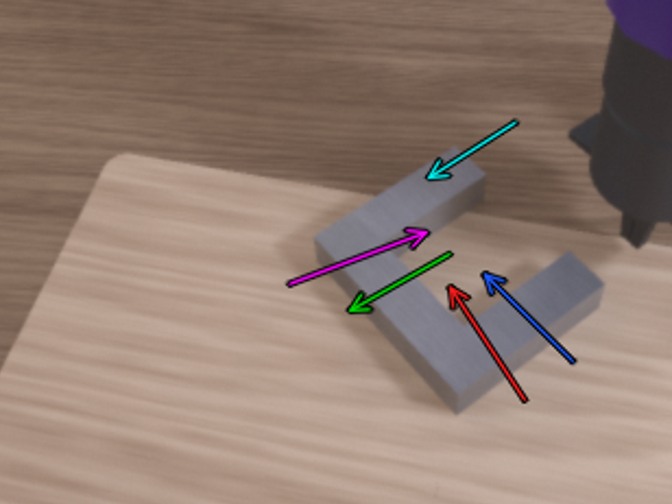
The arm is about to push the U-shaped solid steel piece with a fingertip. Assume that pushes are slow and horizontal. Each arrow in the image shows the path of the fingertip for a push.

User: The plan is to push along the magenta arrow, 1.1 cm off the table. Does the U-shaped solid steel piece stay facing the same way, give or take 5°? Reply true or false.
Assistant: false
